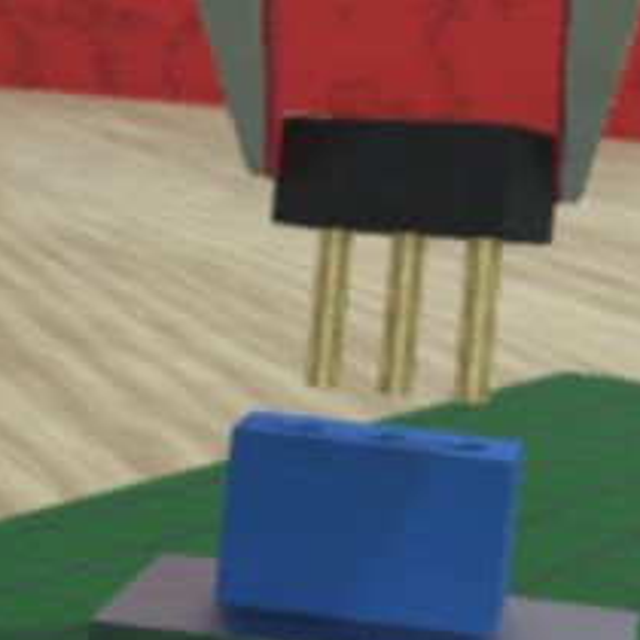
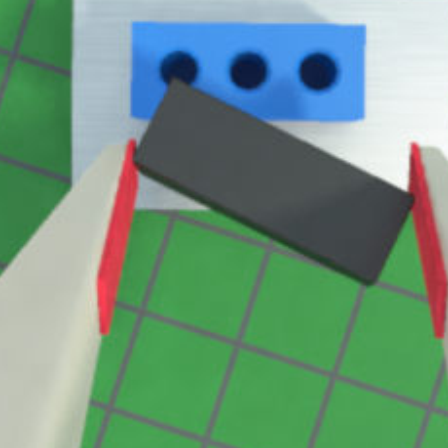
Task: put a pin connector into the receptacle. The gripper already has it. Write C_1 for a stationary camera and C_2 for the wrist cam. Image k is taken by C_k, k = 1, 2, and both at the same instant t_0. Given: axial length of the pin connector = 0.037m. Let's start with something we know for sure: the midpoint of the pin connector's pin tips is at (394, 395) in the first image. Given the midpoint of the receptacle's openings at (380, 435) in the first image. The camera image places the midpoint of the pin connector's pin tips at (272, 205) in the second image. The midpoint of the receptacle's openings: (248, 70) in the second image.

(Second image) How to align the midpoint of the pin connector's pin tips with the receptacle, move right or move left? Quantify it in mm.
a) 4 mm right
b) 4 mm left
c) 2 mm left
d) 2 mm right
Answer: b
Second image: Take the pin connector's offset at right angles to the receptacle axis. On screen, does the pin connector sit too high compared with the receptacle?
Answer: No
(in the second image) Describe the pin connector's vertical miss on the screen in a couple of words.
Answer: Too far down
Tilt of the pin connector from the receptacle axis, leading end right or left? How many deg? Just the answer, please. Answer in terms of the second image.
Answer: 2° right
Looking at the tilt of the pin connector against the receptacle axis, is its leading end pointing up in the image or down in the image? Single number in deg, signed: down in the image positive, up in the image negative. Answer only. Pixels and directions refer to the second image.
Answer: 9
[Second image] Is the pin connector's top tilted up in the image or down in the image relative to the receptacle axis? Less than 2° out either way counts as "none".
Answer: Up
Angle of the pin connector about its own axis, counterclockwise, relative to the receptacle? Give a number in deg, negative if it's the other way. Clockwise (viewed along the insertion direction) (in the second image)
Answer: -26
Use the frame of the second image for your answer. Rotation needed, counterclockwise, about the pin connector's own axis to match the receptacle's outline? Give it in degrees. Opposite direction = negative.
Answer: 26
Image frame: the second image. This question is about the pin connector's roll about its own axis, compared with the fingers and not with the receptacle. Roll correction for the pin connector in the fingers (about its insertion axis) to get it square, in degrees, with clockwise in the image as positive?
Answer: -26°
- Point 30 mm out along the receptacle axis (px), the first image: (401, 229)
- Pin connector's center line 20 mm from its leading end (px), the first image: (408, 247)
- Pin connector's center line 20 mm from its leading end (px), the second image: (273, 192)
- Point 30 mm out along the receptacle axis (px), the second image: (250, 58)
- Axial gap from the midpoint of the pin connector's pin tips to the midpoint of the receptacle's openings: 10 mm
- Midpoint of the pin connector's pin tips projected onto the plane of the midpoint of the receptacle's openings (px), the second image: (271, 203)
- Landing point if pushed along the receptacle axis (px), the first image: (386, 466)
